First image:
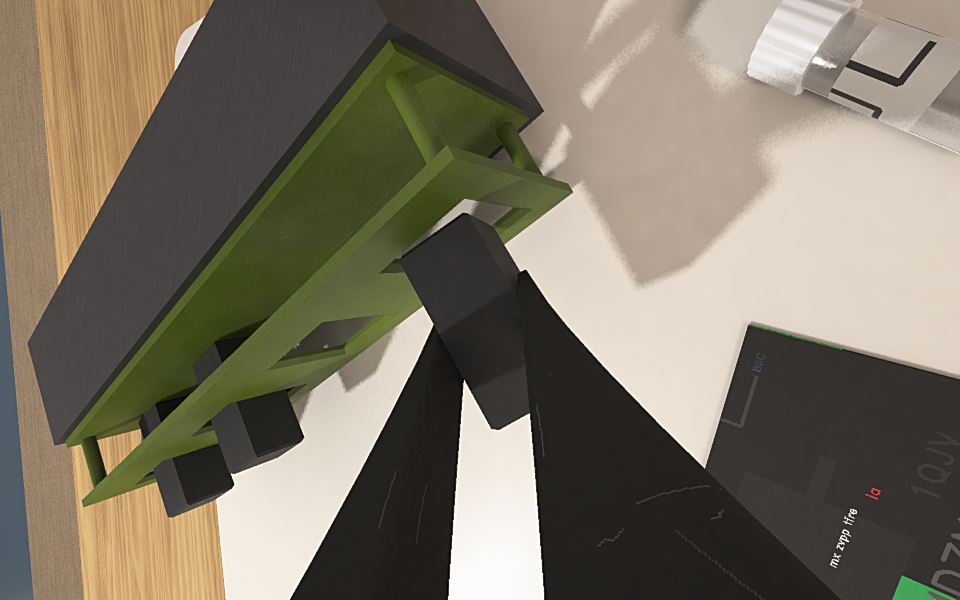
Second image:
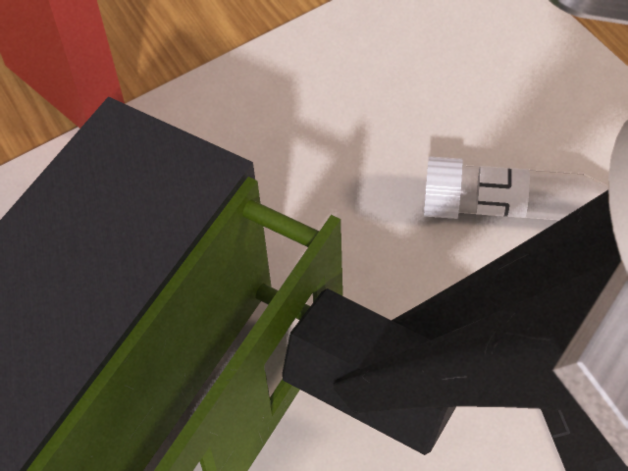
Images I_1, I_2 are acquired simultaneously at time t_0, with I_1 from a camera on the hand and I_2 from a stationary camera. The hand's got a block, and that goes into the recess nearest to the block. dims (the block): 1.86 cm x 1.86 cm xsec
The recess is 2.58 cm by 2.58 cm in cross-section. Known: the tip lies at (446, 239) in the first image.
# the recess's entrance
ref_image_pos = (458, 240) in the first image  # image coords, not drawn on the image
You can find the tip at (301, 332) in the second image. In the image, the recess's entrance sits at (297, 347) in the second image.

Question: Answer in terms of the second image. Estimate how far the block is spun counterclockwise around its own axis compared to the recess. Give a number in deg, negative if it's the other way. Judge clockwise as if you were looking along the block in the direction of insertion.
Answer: -15
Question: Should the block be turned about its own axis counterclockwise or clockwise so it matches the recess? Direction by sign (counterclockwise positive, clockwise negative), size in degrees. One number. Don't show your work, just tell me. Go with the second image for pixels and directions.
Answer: +15
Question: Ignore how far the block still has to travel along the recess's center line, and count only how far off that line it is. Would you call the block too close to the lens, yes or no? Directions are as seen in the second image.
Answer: Yes
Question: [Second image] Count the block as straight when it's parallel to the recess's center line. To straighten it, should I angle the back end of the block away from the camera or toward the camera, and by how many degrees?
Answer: Toward the camera, 3 degrees
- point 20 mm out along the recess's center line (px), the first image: (496, 311)
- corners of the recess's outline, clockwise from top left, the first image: (389, 268), (465, 203), (523, 213), (454, 267)
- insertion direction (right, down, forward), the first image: [-0.45, -0.86, 0.23]
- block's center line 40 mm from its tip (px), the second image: (441, 404)
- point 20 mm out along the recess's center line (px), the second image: (364, 380)
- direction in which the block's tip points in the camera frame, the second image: [-0.87, -0.42, 0.25]
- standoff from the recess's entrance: 1 mm
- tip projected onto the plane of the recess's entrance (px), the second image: (298, 331)
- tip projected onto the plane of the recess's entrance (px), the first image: (445, 236)
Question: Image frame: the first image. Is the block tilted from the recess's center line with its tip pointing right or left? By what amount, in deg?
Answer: left, 2°
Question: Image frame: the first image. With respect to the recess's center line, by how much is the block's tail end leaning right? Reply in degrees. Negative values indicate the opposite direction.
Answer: +2
